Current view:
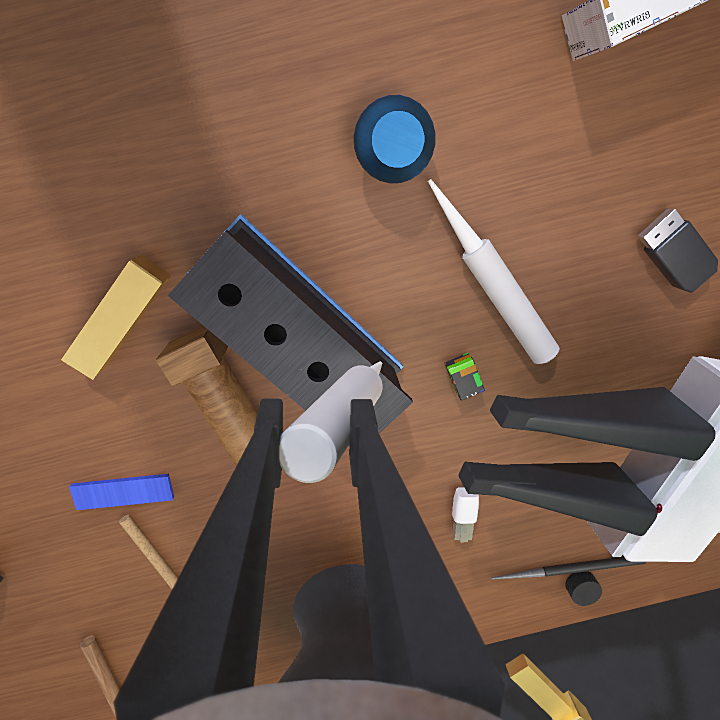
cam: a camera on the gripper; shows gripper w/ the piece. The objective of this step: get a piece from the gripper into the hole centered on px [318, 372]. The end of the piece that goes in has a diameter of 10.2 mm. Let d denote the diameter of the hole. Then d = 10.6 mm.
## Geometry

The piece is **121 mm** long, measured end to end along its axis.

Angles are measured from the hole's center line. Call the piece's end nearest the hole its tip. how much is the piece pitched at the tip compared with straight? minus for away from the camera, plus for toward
-11.3°
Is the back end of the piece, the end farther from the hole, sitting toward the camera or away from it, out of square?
Toward the camera
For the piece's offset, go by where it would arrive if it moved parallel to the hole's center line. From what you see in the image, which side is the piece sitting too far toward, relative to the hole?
The right
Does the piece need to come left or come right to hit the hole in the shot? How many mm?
Left, 30 mm
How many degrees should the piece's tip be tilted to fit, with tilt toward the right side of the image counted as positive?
-14.2°
